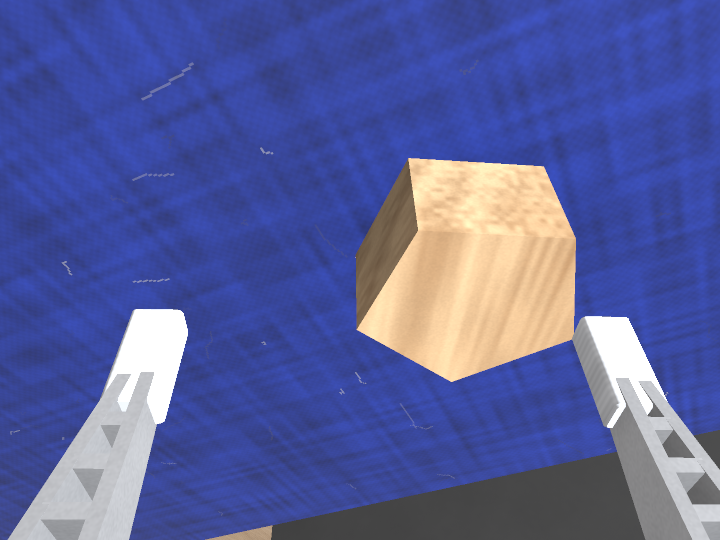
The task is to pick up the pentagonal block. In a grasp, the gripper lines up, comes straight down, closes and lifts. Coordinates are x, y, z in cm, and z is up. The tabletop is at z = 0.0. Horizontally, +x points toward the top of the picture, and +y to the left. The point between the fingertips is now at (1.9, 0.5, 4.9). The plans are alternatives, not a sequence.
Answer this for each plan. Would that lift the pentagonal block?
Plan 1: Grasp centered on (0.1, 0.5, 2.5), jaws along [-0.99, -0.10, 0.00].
No.
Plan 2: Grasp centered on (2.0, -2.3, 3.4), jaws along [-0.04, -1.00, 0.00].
No.
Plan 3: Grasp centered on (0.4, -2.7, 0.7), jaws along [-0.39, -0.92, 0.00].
Yes.
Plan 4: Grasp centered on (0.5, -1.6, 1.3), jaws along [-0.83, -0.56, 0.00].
Yes.
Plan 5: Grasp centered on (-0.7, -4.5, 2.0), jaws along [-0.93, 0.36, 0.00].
No.
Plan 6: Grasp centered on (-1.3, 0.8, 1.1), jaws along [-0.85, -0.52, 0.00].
No.
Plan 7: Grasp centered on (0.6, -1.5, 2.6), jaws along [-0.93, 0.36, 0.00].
Yes.
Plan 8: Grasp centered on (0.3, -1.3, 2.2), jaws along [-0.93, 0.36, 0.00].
Yes.
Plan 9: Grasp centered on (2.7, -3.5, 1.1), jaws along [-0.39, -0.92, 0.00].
No.
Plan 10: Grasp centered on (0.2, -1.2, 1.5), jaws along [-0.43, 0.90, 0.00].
Yes.
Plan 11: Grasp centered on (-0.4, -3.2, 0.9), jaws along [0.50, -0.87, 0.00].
Yes.
